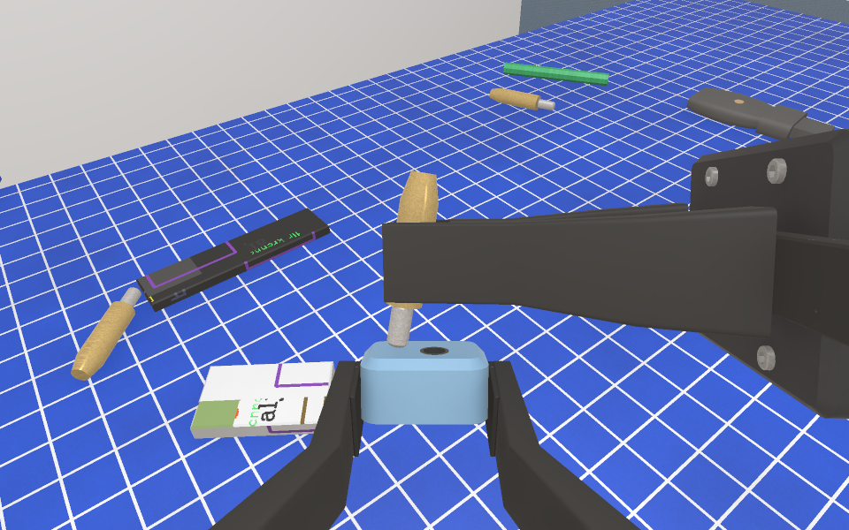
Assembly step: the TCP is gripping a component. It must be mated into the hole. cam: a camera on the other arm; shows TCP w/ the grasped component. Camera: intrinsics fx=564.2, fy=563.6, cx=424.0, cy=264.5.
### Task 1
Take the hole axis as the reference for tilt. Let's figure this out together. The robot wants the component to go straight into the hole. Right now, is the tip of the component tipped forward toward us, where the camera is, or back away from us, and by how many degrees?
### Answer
Back away from us, 3 degrees.

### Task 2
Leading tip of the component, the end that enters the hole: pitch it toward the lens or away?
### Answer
Toward the lens

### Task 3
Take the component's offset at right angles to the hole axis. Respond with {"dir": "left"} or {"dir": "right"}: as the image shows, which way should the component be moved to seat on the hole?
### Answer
{"dir": "right"}

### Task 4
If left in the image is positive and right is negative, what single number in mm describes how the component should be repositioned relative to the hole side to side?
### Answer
-9.6 mm

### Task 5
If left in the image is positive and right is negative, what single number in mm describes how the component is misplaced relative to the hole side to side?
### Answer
+9.6 mm

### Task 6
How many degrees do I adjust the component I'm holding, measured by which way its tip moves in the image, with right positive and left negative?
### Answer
9°

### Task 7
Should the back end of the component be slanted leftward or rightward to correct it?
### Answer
It should be slanted leftward.

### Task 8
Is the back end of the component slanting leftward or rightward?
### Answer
It slants rightward.

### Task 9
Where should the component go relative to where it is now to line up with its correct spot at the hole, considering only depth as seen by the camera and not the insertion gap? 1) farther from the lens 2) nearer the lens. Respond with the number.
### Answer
1
